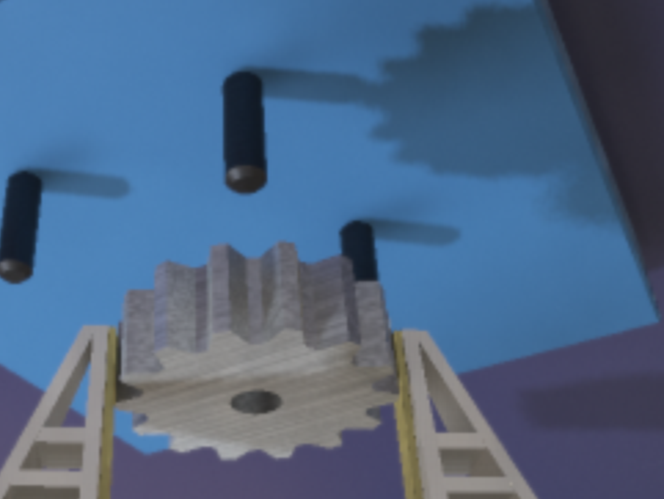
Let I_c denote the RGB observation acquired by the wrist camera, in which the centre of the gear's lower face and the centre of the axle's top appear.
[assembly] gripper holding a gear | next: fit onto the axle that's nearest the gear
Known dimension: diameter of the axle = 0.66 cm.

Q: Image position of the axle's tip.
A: [246, 186]
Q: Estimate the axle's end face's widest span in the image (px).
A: 28
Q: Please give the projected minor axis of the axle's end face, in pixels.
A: 18
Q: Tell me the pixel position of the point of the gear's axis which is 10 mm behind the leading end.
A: [255, 385]
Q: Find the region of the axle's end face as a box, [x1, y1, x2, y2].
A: [232, 176, 260, 194]
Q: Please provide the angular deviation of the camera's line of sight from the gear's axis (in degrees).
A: 58
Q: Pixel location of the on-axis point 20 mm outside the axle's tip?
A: [250, 296]
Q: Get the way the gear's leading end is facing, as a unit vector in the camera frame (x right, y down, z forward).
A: [0.00, -0.85, 0.53]
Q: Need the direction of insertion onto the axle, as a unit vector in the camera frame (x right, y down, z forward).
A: [0.01, -0.85, 0.53]
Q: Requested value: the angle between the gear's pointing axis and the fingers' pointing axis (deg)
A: 1
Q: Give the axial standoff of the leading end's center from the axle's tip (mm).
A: 24
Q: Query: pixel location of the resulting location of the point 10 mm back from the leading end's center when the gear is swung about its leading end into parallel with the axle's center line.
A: [254, 385]
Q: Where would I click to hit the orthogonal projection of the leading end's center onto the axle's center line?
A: [251, 323]
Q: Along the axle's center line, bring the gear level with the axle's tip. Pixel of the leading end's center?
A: [247, 183]
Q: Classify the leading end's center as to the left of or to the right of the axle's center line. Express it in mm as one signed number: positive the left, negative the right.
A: 0
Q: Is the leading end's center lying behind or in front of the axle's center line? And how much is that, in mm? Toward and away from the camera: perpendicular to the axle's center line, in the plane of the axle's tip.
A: 1 mm in front
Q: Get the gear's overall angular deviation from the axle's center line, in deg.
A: 0
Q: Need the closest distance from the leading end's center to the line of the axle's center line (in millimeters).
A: 1
